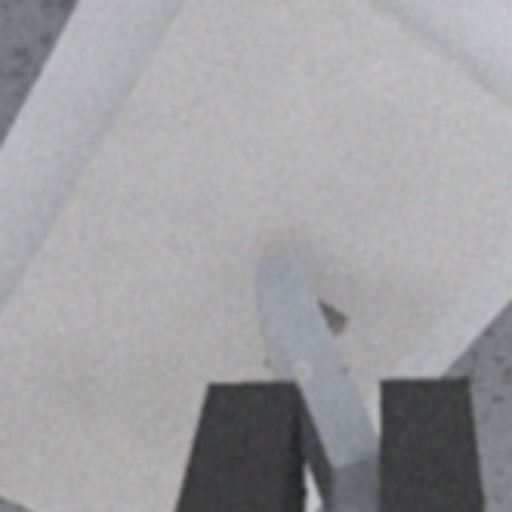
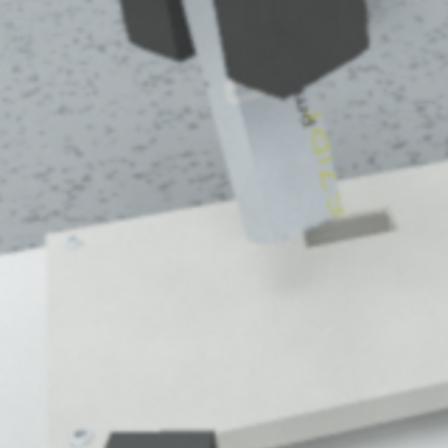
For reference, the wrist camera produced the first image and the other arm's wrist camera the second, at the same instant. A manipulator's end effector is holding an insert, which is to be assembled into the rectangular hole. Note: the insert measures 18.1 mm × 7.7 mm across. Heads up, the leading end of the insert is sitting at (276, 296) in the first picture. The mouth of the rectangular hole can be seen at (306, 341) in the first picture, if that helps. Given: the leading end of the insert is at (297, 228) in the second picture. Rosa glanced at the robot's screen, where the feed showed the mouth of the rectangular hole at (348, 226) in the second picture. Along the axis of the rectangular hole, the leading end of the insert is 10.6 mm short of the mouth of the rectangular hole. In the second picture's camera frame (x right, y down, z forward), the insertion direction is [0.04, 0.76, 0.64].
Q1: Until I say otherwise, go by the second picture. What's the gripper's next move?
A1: Swing the insert's back end 6 degrees to the right and 21 degrees toward the viewer, pivoting on its tip. Roll it 37 degrees clockwise, as seen from its back end. Move the insert 1.00 cm to the right and 1.44 cm away from the viewer. Then slide it straight in.
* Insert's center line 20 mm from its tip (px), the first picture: (308, 374)
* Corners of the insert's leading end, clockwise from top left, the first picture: (254, 263), (291, 255), (296, 326), (262, 334)
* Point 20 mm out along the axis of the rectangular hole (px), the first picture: (298, 405)
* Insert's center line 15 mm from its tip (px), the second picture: (277, 150)
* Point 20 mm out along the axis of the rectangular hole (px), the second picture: (339, 140)
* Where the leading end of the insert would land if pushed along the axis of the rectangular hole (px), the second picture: (304, 274)
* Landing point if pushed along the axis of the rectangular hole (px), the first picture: (281, 266)
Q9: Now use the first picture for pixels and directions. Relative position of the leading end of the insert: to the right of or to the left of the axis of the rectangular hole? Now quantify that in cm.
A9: 0.67 cm left
